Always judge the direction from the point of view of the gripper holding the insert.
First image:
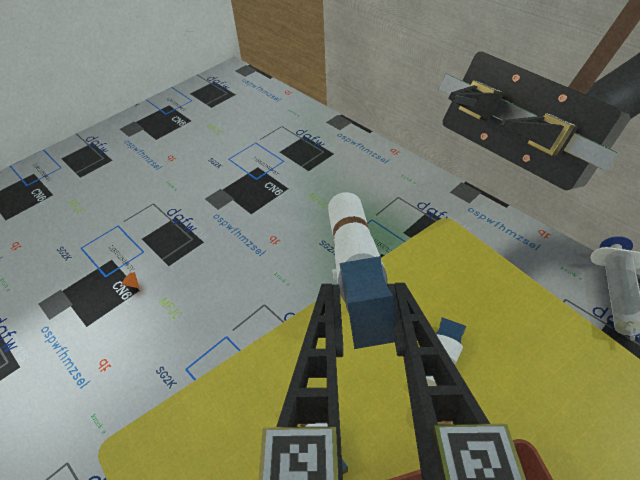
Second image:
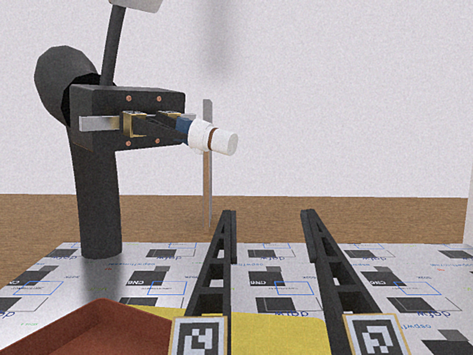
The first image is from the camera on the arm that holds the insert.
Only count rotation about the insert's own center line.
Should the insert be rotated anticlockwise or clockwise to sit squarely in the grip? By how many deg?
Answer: clockwise, 7.9°
